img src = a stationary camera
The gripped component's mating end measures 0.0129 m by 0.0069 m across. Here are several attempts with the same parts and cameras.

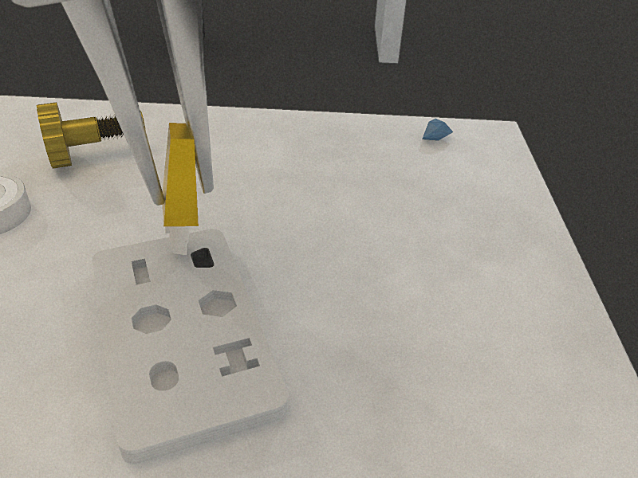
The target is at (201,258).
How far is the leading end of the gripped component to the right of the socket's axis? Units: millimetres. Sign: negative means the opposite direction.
-10.3

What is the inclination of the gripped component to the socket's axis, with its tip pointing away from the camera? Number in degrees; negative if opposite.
-1

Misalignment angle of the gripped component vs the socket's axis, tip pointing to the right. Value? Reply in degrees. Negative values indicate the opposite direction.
-7

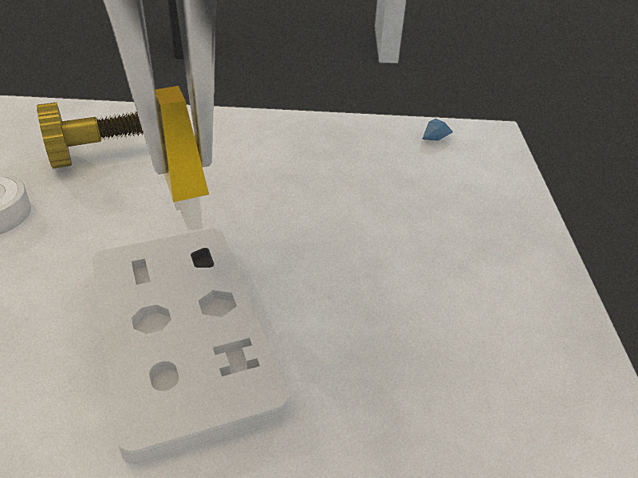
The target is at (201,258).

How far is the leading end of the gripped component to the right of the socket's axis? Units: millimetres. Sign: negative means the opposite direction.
-2.1

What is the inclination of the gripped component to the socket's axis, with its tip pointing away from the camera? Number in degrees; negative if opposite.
-1

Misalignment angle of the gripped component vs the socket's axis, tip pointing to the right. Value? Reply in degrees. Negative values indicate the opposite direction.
3

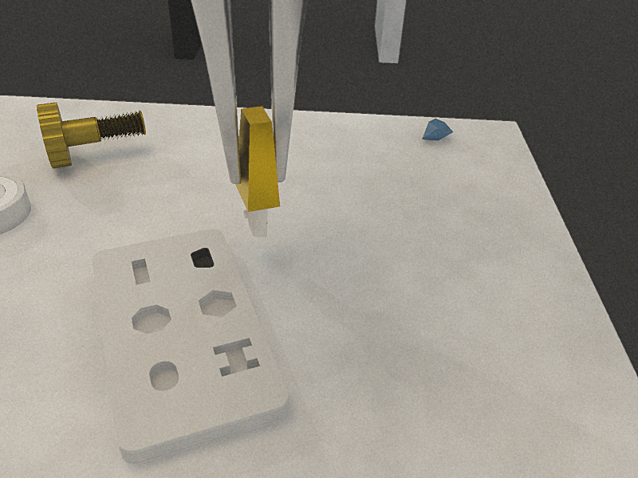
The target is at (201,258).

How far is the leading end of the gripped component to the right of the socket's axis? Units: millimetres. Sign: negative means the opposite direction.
28.3

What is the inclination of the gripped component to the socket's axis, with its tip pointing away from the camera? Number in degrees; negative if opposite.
0

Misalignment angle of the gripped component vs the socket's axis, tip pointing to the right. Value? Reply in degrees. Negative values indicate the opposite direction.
-1

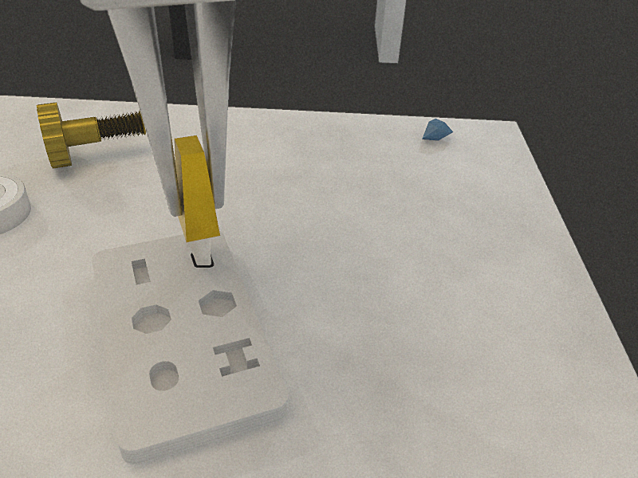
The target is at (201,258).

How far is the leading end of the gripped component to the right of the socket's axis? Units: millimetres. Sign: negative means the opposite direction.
0.0

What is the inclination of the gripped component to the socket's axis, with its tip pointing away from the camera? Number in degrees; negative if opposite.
0

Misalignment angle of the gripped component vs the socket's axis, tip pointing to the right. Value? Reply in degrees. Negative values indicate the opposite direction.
0

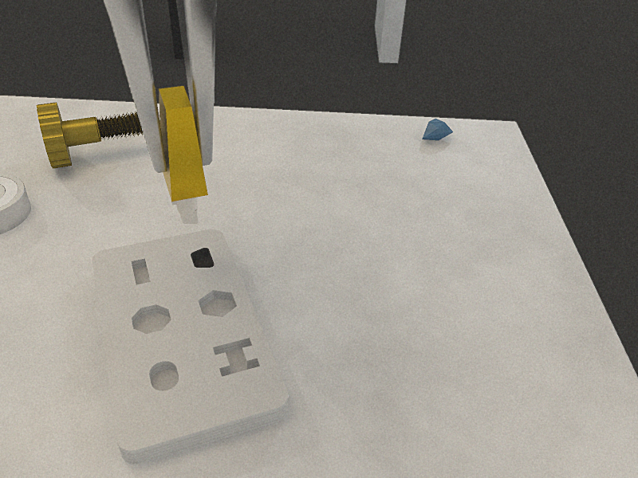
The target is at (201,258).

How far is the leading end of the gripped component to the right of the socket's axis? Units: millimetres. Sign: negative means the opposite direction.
-4.0

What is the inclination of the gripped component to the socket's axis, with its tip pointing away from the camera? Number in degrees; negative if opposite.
7

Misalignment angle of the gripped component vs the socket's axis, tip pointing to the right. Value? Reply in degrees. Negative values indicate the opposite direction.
-1

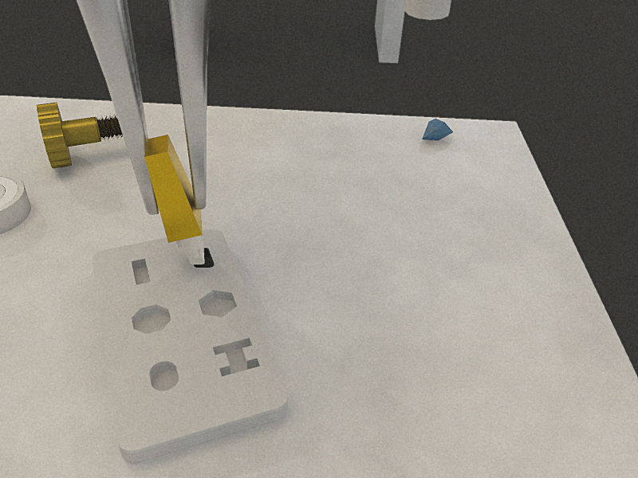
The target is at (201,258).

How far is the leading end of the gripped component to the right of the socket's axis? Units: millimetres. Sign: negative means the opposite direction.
-2.1

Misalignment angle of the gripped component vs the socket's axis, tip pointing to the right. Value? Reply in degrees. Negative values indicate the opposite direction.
10

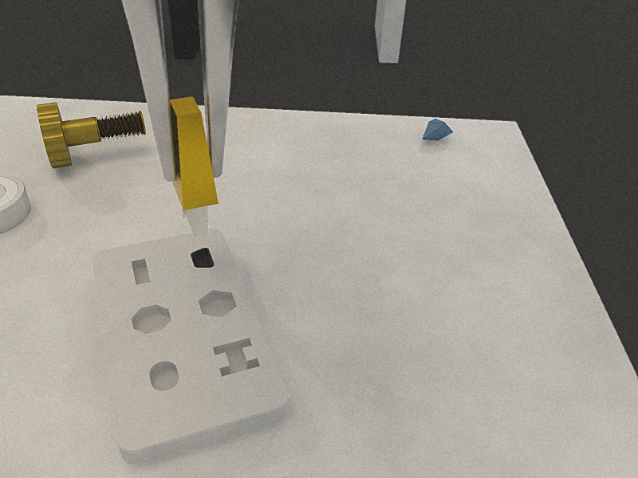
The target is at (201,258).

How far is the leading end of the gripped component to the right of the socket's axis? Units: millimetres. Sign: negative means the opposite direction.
0.2

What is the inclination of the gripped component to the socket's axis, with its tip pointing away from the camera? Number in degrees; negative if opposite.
0

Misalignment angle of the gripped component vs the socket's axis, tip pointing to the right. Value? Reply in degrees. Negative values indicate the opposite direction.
0
